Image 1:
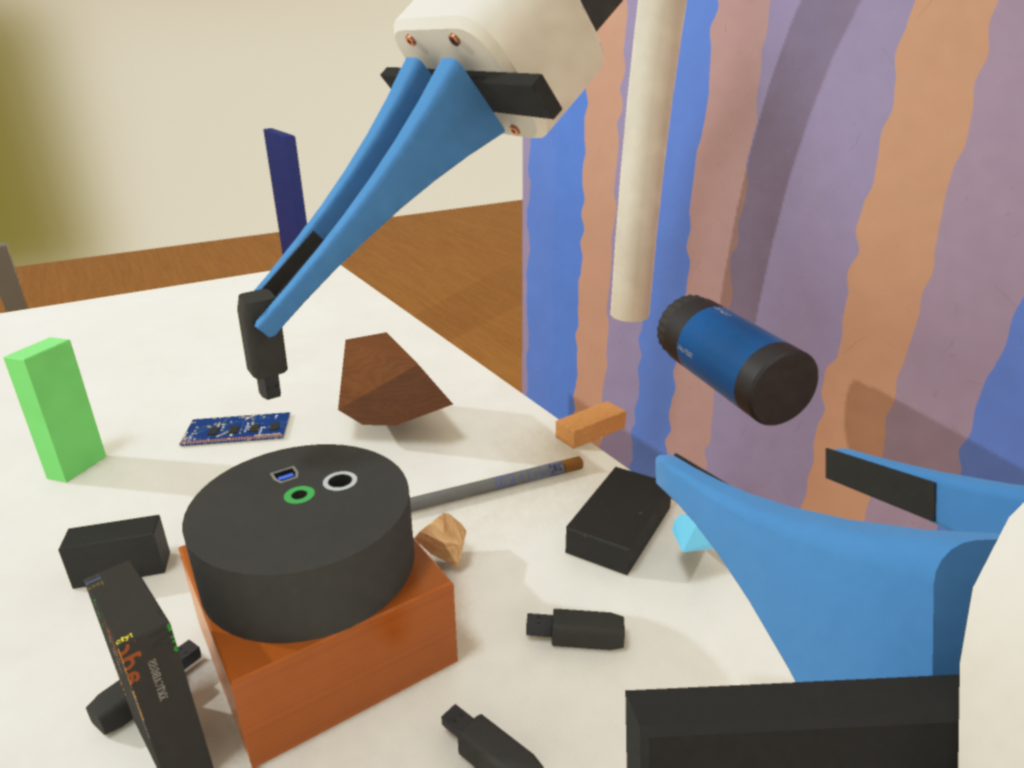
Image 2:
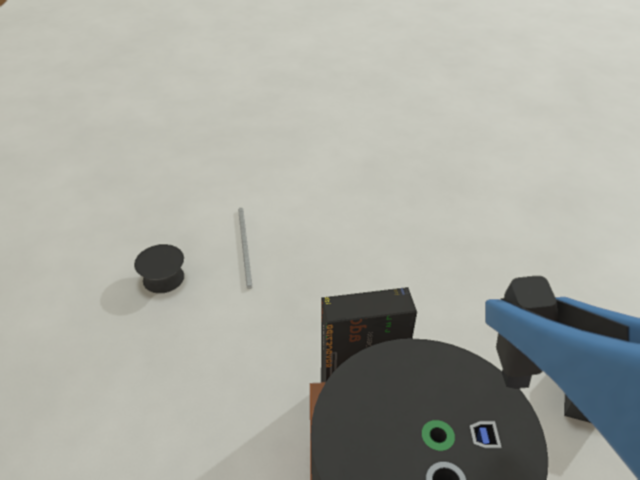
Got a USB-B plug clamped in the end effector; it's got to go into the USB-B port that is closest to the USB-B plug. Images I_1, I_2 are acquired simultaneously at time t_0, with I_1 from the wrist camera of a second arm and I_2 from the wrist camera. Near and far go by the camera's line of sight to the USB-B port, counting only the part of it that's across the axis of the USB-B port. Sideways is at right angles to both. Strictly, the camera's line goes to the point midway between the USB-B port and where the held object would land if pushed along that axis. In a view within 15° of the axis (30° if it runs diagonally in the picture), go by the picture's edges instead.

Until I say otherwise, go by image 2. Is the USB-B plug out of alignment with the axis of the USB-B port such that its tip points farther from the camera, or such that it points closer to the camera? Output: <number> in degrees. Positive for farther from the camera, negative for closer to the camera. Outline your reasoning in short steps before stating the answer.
If it were straight, the USB-B plug would be seen about 38° from end-on
It's seen about 35° from end-on
Its upper end leans 38 - 35 = 3° closer to the camera, so its tip points farther from the camera
Answer: 3
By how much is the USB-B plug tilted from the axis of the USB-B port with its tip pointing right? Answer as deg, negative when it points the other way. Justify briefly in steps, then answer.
Tip at (514, 379)
30 mm back along its center line: (526, 323)
If it were straight, that would be at (537, 323)
The difference has a component of 9.8 px left
At about 3.52 px/mm, that's 9.8 / 3.52 = 2.8 mm
Its upper end leans asin(2.8 / 30) = 5° that way, so its tip points right
Answer: 5
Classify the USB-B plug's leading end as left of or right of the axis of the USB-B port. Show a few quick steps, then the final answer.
Tip at (514, 379), USB-B port at (484, 434)
Gap along the axis ≈ 38.2 mm
Pushed straight in, it lands at (491, 435)
Its miss has a component of 6.9 px right
Scale that way ≈ 2.8 px/mm
Offset = 6.9 / 2.8 = 2.5 mm
Answer: right
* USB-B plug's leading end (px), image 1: (271, 394)
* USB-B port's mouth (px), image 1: (285, 474)
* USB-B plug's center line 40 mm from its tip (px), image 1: (258, 307)
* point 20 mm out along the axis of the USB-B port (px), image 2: (495, 406)
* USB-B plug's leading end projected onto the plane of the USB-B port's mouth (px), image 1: (285, 471)
